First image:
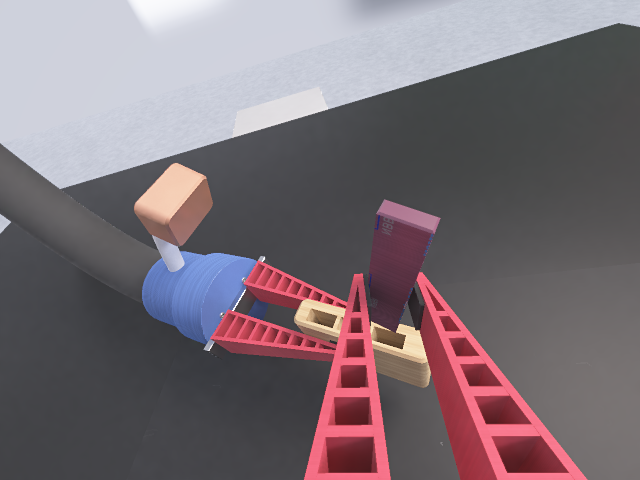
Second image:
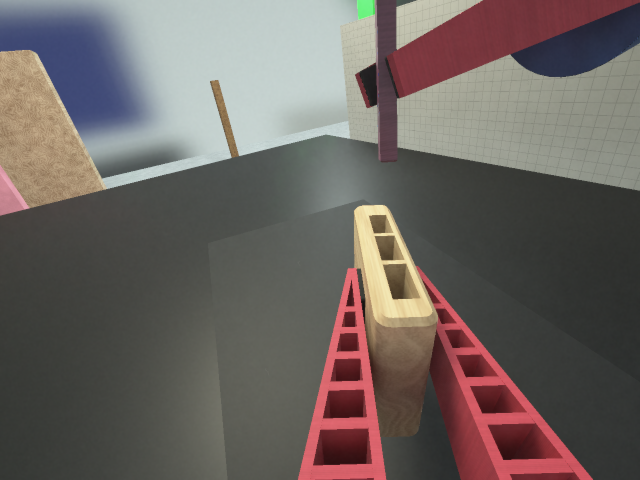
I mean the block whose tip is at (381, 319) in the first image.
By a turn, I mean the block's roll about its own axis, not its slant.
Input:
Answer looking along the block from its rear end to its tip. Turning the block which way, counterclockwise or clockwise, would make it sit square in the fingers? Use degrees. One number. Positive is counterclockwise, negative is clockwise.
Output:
+28
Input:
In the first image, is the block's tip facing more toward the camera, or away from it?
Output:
Away
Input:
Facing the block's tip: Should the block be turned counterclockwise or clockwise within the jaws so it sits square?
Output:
Clockwise
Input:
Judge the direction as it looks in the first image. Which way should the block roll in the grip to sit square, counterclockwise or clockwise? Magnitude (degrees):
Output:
Counterclockwise, 28 deg
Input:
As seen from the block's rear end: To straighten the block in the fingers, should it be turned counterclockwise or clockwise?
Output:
Counterclockwise
